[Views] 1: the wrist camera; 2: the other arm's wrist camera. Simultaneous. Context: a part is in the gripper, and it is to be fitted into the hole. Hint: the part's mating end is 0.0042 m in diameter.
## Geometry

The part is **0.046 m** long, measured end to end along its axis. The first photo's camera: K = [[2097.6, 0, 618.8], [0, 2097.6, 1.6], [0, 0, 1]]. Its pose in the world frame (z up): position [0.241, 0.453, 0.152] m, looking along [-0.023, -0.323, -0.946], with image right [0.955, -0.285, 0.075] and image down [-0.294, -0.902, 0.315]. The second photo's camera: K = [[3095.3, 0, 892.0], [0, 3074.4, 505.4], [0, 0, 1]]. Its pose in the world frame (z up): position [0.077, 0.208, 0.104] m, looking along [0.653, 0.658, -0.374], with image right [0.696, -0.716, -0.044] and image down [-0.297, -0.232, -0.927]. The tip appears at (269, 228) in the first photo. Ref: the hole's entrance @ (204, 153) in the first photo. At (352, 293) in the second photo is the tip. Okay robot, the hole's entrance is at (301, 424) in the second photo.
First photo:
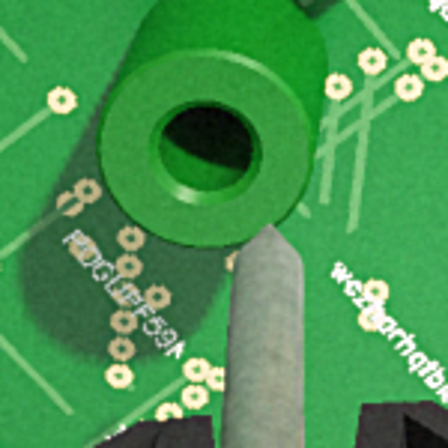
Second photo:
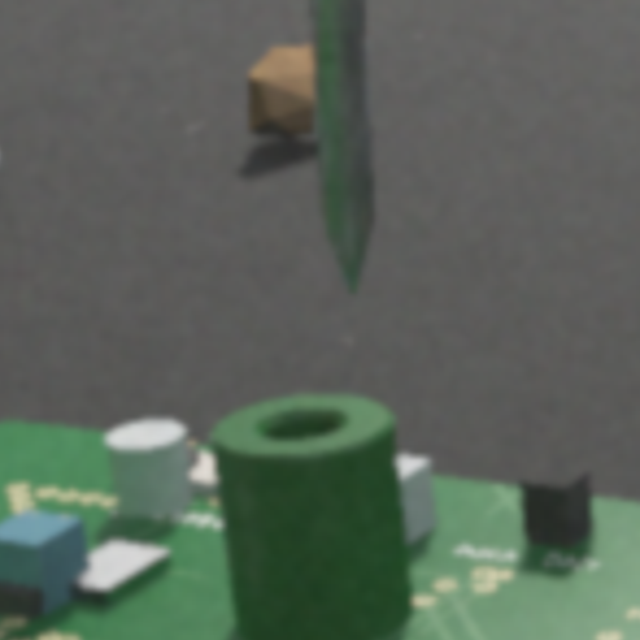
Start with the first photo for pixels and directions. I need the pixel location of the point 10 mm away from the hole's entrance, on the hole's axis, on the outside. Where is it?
(187, 214)
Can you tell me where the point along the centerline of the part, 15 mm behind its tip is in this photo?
(265, 334)
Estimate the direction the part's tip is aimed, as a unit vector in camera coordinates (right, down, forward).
[-0.14, -0.29, 0.95]
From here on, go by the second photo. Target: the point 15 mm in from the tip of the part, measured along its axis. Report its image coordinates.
(342, 107)
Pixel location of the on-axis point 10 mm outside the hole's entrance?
(287, 305)
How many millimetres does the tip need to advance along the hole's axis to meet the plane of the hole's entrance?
10.3 mm
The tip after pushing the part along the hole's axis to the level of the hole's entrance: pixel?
(366, 414)
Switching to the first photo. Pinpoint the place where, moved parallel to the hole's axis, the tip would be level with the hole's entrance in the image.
(281, 165)
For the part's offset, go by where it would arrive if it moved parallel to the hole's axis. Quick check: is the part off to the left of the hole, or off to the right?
It's off to the right.
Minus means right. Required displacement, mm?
5.2 mm
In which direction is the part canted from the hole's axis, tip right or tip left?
left
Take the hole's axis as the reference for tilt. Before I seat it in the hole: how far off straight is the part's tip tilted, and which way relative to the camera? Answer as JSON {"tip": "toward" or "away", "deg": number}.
{"tip": "away", "deg": 2}
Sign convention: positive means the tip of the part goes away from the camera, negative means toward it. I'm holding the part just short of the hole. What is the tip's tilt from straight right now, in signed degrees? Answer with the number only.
2
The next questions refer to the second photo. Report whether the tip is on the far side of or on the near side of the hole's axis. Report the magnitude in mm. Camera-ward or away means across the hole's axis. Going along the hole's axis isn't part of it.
0.5 mm to the far side
